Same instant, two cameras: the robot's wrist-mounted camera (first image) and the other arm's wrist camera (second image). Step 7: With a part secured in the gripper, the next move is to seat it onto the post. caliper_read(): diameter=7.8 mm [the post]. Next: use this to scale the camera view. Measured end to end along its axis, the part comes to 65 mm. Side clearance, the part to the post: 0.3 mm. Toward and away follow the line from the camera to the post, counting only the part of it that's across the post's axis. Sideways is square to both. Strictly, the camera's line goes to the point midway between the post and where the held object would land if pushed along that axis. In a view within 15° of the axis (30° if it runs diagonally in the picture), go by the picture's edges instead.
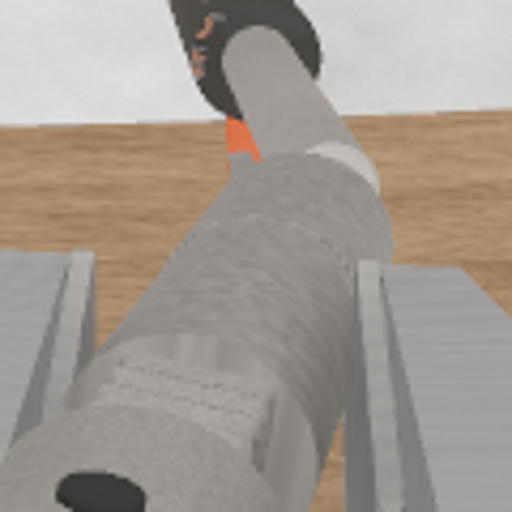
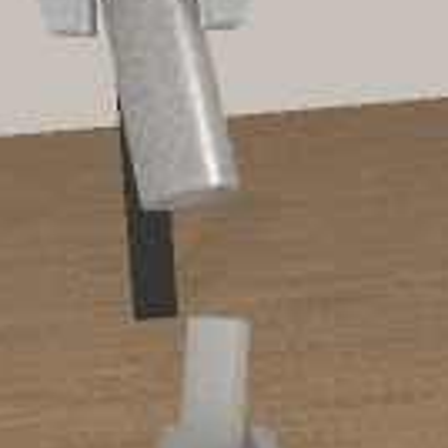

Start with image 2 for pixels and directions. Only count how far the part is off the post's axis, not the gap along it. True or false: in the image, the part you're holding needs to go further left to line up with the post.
False
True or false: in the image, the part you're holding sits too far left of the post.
True
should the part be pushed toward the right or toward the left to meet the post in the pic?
toward the right
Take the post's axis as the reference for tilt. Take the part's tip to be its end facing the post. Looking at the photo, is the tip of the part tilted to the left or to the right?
To the right.
